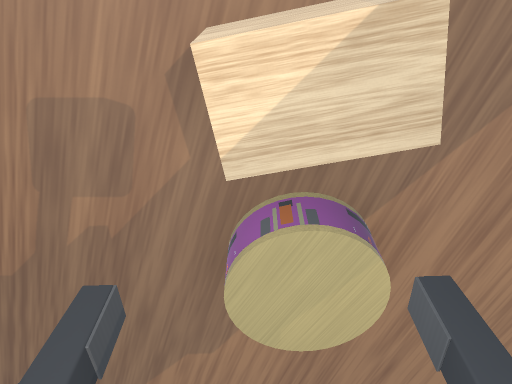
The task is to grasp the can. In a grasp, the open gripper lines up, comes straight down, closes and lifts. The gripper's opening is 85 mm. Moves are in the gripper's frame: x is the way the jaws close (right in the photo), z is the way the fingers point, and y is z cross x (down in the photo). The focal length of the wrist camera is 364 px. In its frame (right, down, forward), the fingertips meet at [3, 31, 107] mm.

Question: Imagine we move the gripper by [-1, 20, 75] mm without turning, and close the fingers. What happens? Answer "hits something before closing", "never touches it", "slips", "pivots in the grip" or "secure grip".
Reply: hits something before closing
